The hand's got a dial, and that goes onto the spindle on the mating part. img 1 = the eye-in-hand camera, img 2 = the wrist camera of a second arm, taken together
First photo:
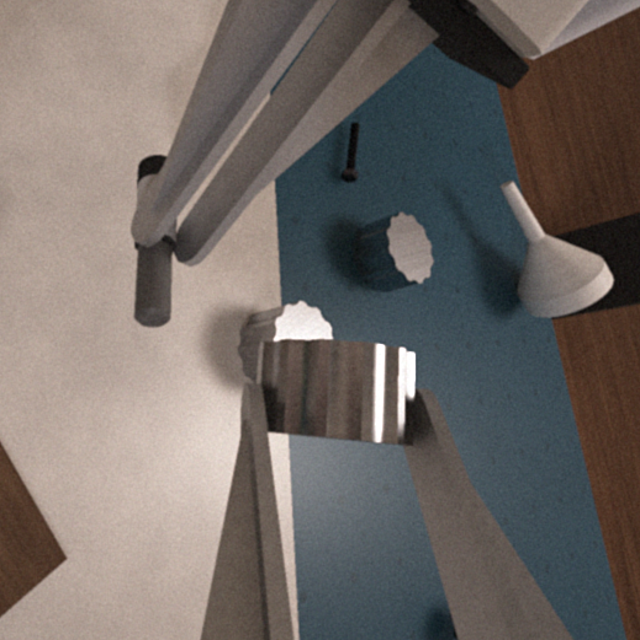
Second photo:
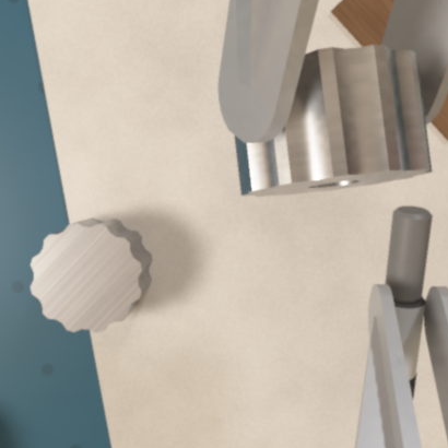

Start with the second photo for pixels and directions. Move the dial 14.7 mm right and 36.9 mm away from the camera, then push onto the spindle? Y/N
No. Swing the dial's back end 13 degrees right and 16 degrees toward the camera, pivoting on its leading end. Then make that move, and guide it straight on.
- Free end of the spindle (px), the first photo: (152, 320)
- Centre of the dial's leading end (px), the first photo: (334, 350)
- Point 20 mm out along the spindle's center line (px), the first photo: (149, 401)
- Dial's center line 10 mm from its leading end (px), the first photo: (331, 399)
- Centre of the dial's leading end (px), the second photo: (335, 184)
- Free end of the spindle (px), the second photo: (413, 210)
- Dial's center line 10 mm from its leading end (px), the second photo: (327, 123)
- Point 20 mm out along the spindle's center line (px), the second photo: (423, 119)
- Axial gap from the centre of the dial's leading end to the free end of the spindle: 13.1 mm
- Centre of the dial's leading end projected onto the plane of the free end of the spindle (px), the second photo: (329, 259)
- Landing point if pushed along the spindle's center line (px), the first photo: (327, 295)
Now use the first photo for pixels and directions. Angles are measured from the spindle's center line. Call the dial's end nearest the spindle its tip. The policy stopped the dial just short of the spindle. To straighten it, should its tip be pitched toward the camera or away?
Its tip should be pitched away from the camera.
